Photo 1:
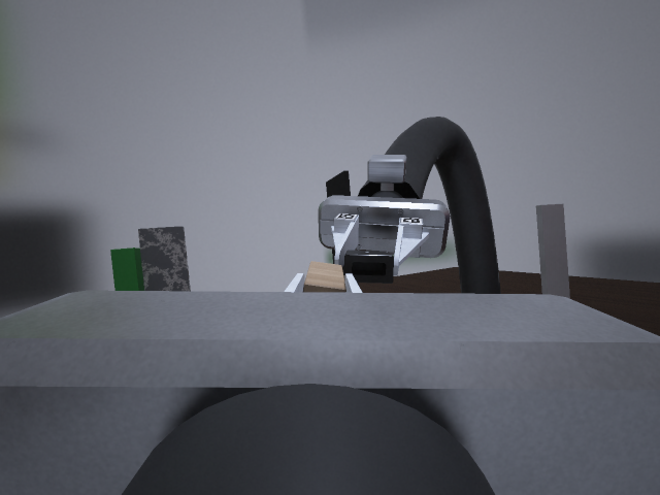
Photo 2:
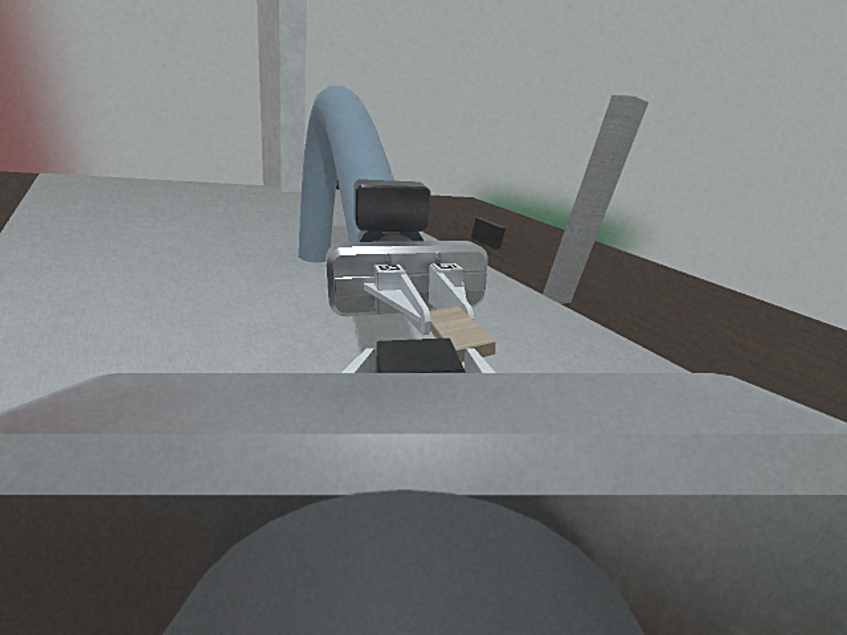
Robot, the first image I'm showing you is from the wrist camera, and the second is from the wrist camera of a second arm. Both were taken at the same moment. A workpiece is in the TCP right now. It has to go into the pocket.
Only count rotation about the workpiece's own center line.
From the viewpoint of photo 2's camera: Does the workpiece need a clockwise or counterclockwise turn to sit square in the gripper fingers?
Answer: Clockwise
